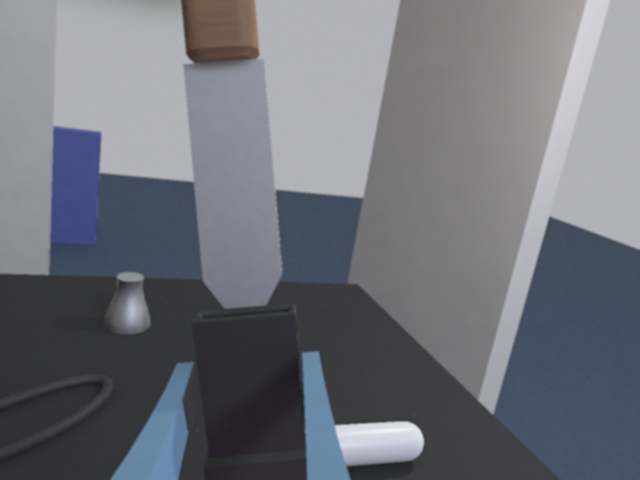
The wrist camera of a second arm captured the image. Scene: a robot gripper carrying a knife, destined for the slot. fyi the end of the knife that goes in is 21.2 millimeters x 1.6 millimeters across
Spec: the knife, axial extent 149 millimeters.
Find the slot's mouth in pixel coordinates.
x=244, y=312
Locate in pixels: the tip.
x=245, y=306
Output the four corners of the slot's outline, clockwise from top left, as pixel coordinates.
x=202, y=313, x=287, y=306, x=287, y=310, x=200, y=317
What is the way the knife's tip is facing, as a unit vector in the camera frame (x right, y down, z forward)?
[0.08, 1.00, 0.06]
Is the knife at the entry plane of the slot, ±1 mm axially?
Yes
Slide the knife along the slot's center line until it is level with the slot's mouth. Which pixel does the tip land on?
x=245, y=307
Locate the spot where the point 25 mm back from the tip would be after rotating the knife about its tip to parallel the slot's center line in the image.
x=236, y=216
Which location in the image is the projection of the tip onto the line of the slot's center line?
x=244, y=311
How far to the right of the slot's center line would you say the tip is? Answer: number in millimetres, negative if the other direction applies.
0.3
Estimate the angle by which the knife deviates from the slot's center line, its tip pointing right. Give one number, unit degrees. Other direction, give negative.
-1
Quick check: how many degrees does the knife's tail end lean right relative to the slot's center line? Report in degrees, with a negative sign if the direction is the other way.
1
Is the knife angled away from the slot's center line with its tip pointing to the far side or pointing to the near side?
Near side
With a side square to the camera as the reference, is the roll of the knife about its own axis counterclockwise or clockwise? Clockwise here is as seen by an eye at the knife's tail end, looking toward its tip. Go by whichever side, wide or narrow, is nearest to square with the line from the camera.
Clockwise
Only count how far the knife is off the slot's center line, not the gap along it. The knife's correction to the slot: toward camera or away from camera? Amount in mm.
Toward camera, 3.4 mm.
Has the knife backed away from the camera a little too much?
Yes
